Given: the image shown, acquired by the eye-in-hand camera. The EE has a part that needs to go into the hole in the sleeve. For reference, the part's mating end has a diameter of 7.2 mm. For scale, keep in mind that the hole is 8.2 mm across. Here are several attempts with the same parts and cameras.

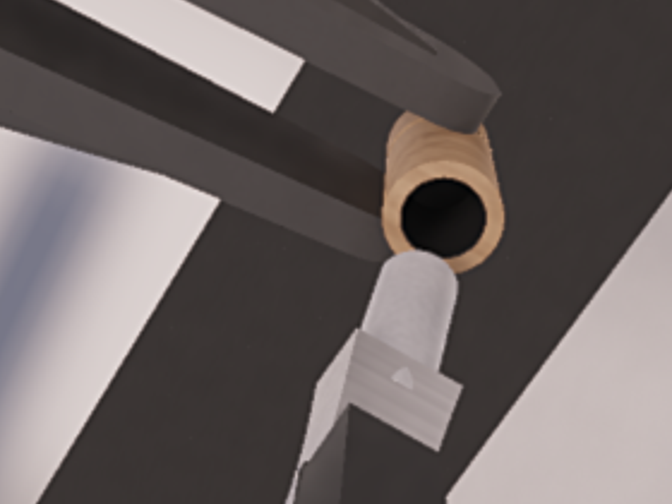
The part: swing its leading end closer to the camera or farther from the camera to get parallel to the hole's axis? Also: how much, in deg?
13° farther
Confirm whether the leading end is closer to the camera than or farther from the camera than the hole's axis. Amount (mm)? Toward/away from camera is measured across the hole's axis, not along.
3.5 mm farther

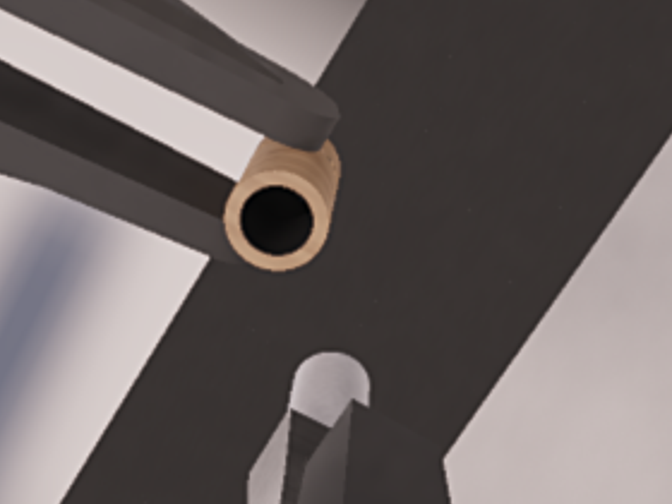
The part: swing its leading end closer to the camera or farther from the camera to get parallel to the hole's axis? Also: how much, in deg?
3° farther
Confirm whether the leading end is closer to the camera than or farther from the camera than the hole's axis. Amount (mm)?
7.3 mm farther

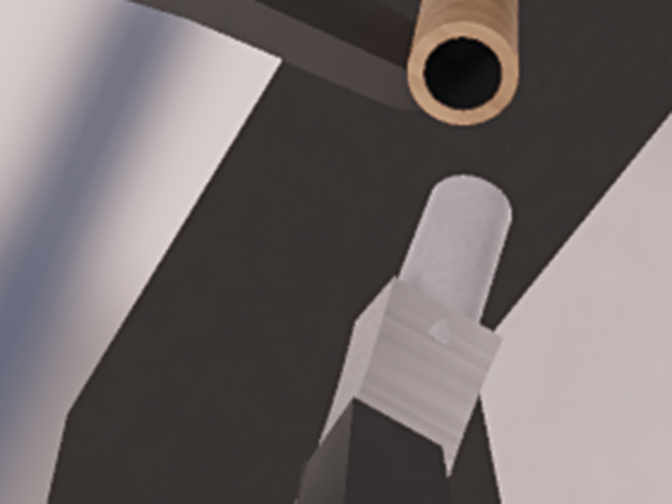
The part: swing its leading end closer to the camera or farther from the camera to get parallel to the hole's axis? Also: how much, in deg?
18° farther
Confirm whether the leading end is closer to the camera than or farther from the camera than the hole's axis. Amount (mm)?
1.9 mm farther

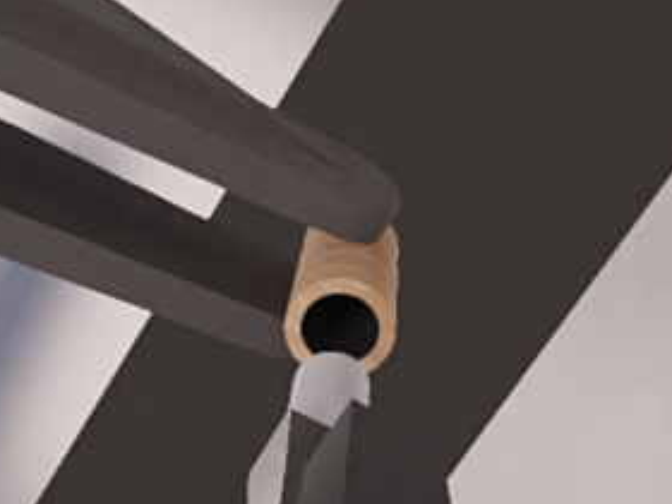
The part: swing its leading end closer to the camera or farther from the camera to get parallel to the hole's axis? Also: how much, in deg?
0°
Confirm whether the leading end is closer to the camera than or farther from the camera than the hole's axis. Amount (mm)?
0.2 mm farther

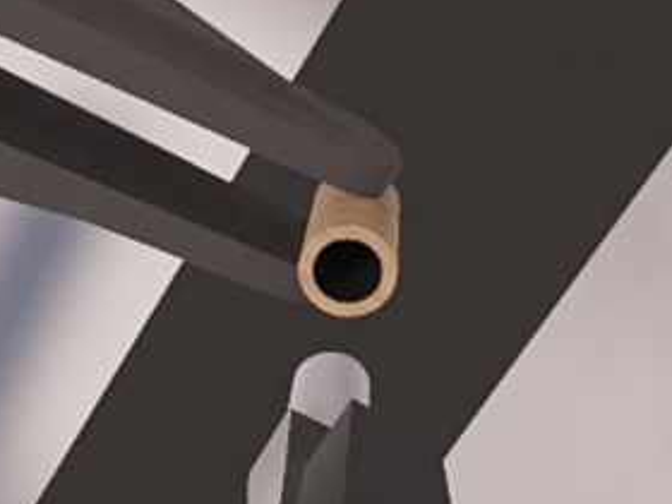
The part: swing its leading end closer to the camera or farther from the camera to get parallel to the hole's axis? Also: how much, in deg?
0°
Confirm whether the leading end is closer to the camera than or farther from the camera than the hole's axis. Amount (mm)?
0.0 mm

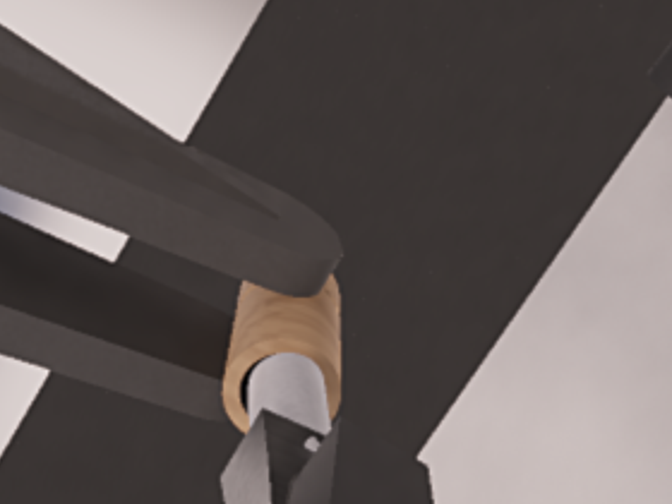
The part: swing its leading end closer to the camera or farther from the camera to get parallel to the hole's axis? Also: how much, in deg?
1° closer
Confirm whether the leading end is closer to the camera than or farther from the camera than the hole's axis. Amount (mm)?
2.4 mm closer

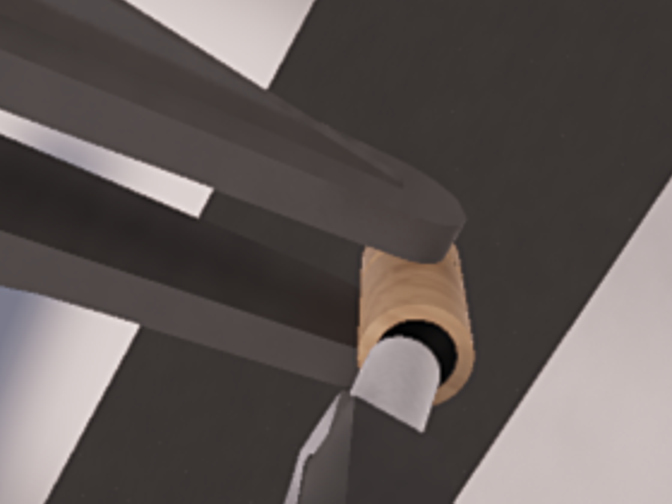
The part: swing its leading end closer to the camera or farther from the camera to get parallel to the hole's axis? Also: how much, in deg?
1° closer
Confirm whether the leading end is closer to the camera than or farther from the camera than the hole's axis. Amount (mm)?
2.2 mm closer

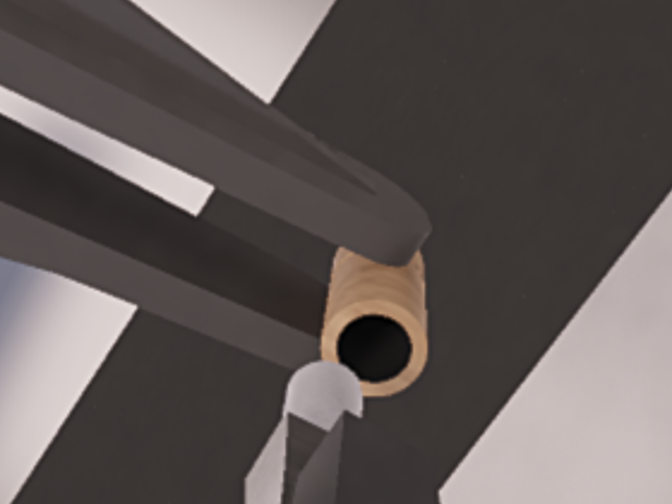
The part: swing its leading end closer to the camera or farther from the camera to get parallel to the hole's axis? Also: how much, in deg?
2° closer
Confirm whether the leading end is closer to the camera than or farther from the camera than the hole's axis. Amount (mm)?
2.4 mm closer
